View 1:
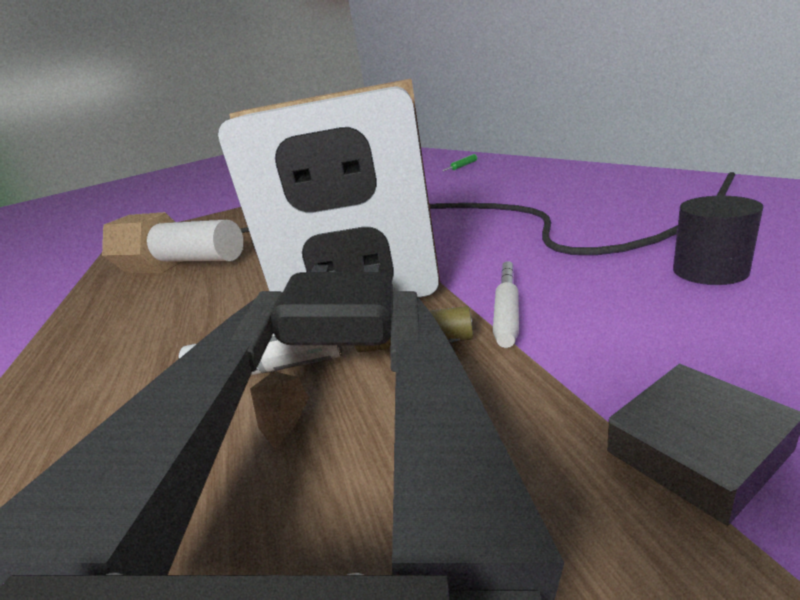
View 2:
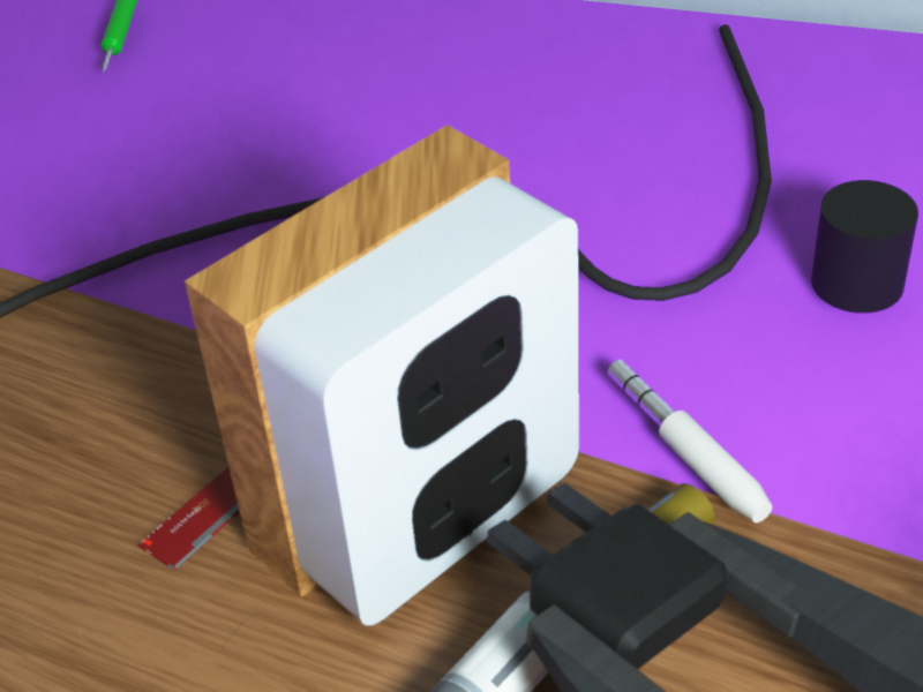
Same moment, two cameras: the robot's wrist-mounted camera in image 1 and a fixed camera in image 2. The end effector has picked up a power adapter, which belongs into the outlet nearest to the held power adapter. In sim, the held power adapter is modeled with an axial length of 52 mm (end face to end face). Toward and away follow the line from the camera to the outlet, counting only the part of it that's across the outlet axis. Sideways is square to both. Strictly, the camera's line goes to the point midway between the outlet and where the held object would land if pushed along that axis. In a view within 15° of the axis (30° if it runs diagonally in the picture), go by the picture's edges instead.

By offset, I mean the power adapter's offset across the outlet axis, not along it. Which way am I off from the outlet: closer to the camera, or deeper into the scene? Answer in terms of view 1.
Closer to the camera.
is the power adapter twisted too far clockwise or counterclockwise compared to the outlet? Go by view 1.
clockwise
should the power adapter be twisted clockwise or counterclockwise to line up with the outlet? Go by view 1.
counterclockwise
